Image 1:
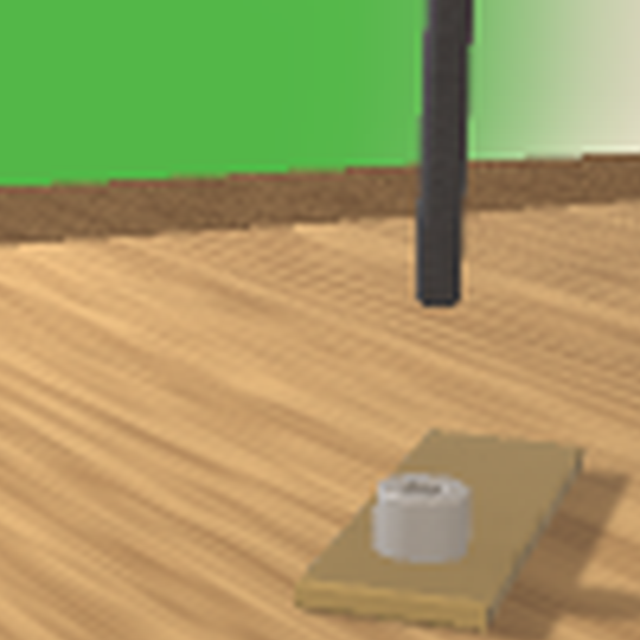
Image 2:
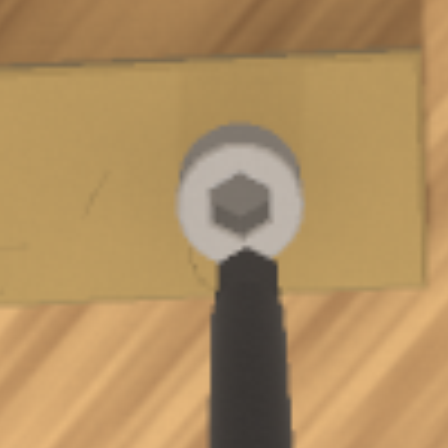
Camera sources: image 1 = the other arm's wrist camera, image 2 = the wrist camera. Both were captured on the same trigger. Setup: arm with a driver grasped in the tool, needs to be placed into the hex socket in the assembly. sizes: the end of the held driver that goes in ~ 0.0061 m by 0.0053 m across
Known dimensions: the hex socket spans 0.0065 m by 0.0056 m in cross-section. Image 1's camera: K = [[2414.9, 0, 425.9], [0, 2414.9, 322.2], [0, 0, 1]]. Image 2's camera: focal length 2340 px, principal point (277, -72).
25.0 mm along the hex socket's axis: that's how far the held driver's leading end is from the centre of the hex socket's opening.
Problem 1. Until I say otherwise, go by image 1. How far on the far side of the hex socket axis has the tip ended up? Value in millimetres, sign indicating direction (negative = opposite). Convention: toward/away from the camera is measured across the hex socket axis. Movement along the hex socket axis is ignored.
-1
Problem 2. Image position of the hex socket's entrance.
(424, 487)
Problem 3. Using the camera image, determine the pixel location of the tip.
(437, 303)
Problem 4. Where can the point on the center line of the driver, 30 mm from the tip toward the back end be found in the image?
(446, 71)
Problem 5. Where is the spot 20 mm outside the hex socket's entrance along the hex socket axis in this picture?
(433, 339)
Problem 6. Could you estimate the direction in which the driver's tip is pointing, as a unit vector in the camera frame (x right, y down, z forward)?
[-0.04, 0.98, 0.21]
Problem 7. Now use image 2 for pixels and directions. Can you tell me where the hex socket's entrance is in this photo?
(240, 205)
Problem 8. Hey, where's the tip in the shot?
(247, 278)
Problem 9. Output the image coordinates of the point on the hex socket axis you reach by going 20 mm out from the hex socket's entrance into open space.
(240, 266)
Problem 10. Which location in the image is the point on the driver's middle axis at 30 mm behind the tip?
(249, 406)
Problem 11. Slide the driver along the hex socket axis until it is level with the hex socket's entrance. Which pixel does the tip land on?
(245, 201)
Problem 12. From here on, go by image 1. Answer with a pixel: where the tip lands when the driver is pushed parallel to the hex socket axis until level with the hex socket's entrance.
(426, 488)
